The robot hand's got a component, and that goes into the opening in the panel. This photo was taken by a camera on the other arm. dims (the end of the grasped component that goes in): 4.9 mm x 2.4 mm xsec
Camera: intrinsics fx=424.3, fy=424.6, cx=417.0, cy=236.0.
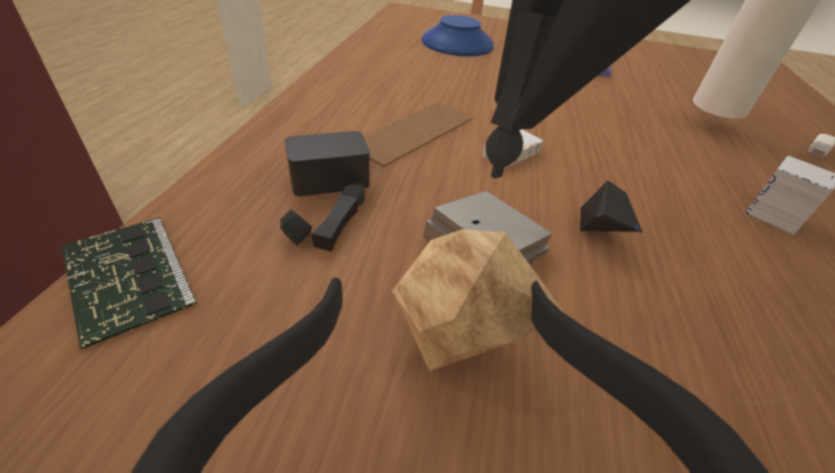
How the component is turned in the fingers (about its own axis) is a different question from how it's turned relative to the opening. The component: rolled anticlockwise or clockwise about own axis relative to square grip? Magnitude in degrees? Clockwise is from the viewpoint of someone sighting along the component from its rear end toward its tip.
Unclear from this view: somewhere between 4° clockwise and 35° anticlockwise. I'd look again from closer, or from another side.

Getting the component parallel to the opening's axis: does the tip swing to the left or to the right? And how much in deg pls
4° left

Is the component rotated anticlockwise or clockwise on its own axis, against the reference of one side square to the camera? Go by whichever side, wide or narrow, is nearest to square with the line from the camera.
clockwise

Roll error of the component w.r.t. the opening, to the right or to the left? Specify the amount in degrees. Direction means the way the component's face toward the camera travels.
Can't tell exactly from this view: somewhere between 33° left and 5° right. A closer look or another angle would help.

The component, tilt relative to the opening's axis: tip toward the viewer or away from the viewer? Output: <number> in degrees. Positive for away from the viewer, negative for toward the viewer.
-3

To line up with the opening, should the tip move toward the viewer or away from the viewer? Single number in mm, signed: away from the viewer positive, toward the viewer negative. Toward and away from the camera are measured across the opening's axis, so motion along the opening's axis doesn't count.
41.6
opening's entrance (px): (475, 222)
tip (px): (496, 176)
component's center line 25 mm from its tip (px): (512, 114)
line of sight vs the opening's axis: 60°
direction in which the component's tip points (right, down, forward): [-0.15, 0.85, 0.50]
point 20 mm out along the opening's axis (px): (487, 190)
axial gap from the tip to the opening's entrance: 46.6 mm
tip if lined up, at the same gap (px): (503, 142)
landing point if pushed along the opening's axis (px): (464, 265)
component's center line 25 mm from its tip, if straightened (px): (517, 116)
